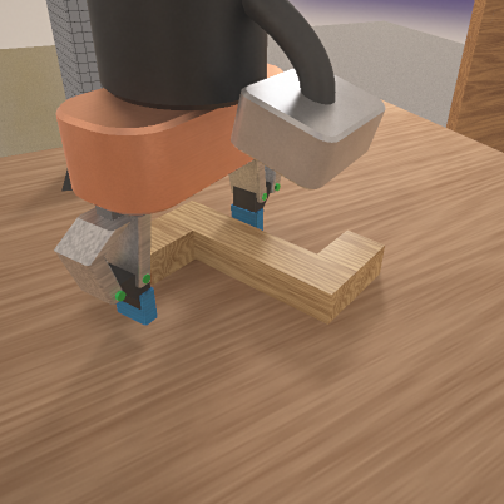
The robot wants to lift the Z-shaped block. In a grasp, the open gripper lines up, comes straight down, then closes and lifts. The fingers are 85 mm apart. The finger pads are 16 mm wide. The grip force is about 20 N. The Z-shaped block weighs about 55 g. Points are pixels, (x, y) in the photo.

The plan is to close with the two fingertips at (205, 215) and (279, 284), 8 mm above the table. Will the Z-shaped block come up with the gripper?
No
